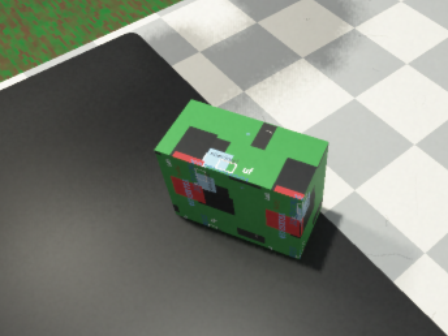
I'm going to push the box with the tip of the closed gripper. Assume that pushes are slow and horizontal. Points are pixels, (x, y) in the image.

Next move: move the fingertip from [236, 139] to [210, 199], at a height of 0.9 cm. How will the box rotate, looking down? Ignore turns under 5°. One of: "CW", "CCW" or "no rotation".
CCW
